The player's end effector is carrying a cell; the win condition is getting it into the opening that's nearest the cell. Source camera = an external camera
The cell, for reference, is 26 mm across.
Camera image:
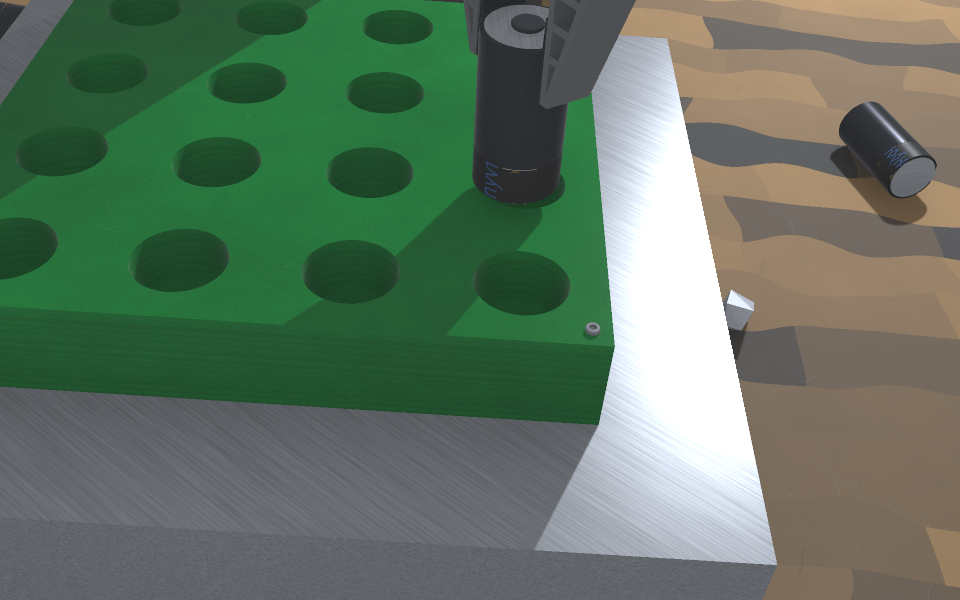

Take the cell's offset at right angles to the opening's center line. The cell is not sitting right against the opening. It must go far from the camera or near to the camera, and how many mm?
Far from the camera, by 6.2 mm.
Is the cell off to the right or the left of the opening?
It's off to the left.
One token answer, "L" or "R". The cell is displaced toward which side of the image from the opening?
L
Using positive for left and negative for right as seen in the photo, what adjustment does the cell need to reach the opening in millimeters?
-2.1 mm
